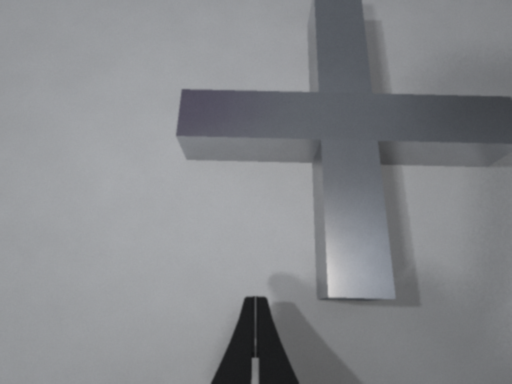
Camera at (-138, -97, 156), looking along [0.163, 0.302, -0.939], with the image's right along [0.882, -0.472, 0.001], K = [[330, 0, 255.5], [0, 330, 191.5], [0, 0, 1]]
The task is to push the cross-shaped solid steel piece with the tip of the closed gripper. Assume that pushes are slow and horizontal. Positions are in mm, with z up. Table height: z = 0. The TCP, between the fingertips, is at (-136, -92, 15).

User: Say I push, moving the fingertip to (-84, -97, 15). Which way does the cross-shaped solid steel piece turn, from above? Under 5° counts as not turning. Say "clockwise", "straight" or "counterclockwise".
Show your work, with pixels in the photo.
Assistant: The push goes from (255, 299) to (367, 247).
In the photo, it goes mostly right.
The center of mass is at (340, 129).
The push's line passes below the center of mass.
Pushing right, below the center of mass, turns it counterclockwise.
Answer: counterclockwise

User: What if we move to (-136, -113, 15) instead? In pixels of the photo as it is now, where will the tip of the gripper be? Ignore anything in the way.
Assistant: (281, 349)

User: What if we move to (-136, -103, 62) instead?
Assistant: (274, 328)
